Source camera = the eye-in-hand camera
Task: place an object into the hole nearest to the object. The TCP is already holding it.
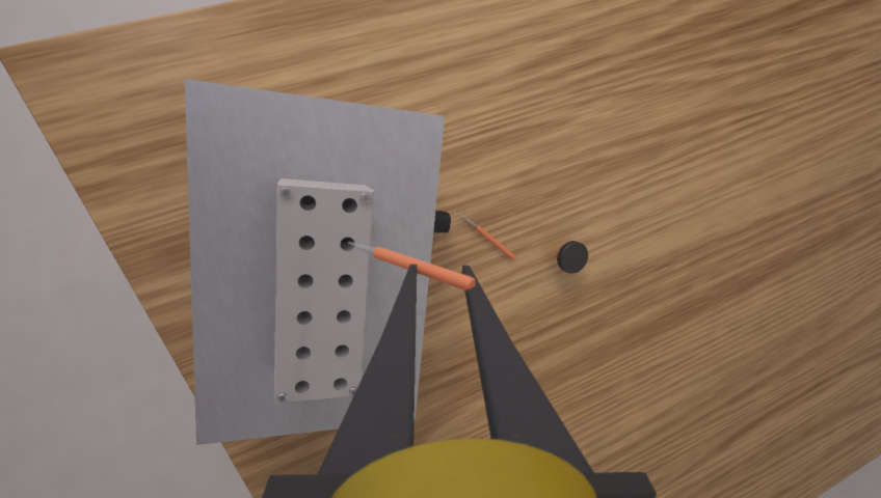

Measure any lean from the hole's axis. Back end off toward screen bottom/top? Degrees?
Toward screen bottom, 2.3°
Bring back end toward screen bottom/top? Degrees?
Toward screen top, 2.3°
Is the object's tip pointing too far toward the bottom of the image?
No
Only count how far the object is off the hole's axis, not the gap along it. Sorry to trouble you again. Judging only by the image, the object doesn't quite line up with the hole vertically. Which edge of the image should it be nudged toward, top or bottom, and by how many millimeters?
Bottom, 8 mm
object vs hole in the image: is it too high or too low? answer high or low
high
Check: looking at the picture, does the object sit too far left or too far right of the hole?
Too far left
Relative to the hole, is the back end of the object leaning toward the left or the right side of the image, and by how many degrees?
Toward the right side, 28.1 degrees
